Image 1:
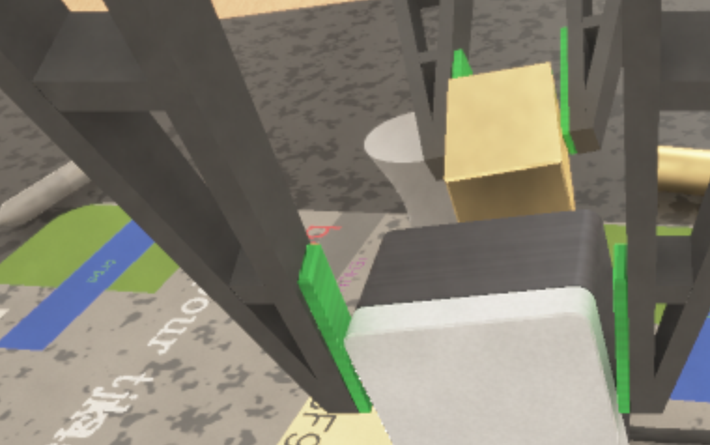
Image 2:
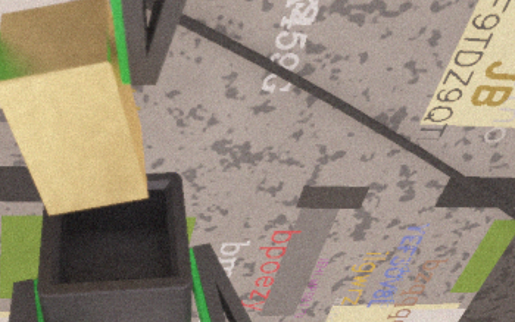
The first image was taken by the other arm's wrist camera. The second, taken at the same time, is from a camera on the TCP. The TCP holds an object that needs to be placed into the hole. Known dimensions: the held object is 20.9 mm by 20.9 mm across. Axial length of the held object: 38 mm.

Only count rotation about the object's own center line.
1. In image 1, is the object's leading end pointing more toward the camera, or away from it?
toward
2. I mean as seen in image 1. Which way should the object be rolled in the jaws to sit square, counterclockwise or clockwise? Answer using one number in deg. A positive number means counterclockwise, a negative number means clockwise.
+6.0
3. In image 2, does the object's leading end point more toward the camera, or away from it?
away
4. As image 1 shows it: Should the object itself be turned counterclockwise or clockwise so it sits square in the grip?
counterclockwise
